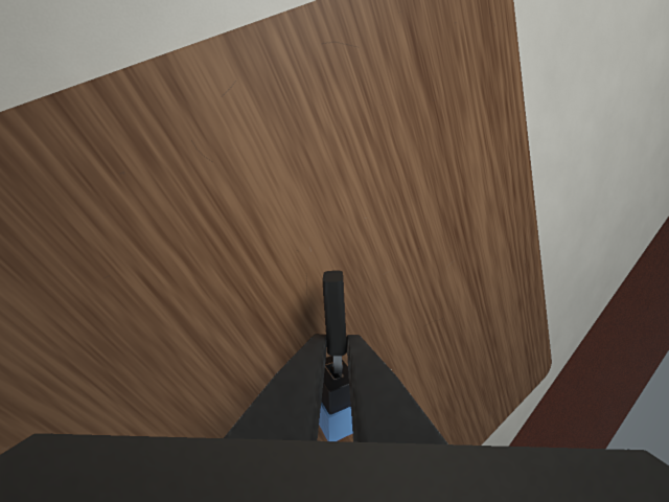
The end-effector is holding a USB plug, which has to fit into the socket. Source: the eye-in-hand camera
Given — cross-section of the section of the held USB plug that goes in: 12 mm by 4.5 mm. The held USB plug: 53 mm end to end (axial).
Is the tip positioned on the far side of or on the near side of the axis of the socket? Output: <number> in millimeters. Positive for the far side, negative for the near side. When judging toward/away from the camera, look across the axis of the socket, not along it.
+1.4
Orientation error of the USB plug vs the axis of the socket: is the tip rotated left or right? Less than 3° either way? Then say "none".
none
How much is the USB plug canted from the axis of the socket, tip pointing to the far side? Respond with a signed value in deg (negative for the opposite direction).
-2
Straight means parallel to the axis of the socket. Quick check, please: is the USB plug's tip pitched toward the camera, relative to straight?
Yes
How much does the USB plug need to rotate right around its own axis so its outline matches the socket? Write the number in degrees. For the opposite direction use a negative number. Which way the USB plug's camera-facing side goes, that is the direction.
+28
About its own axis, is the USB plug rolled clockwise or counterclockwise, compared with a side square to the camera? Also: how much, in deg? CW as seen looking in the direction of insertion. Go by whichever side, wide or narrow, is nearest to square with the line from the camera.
3° clockwise
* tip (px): [338, 366]
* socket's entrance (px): [333, 370]
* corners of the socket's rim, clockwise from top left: [325, 365], [332, 362], [342, 376], [334, 379]
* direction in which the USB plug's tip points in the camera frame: [0.06, 0.97, 0.25]
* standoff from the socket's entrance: 1.6 mm
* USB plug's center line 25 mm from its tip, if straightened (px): [337, 326]
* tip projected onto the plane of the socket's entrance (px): [338, 368]
